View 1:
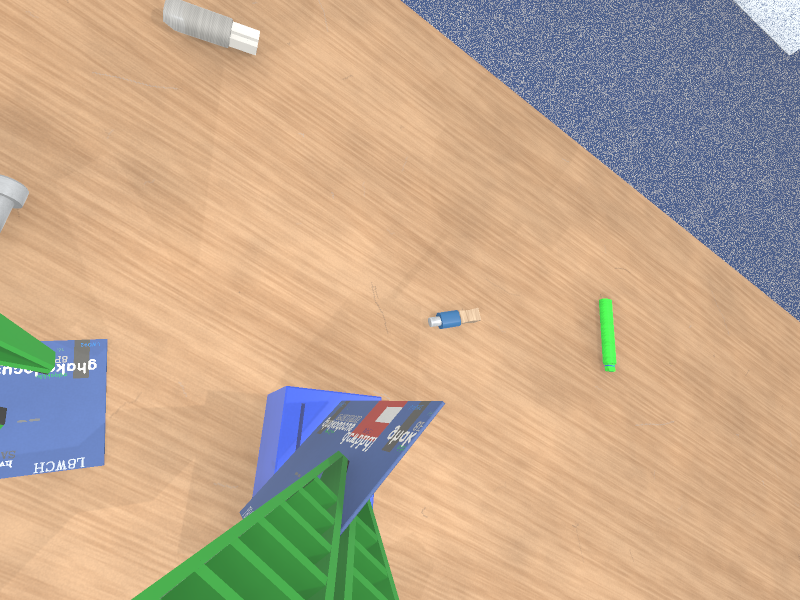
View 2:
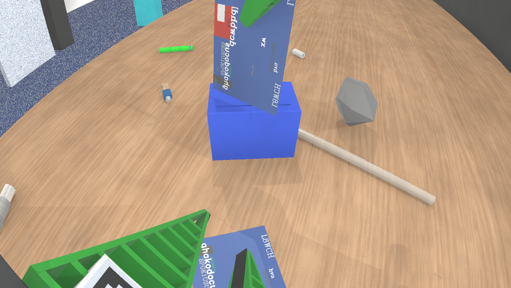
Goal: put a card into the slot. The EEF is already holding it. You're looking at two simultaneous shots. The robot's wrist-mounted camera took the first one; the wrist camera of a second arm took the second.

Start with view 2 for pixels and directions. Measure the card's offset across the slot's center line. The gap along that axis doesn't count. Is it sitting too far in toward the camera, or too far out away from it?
Too far in toward the camera

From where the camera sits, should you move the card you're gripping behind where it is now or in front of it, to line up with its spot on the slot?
Behind

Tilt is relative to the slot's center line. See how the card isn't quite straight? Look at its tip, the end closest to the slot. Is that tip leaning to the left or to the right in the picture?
Left

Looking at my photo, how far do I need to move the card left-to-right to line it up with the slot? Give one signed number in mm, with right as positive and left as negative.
+8 mm

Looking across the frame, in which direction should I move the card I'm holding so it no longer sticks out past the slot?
To the right.

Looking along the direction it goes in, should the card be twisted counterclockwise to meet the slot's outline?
Yes.
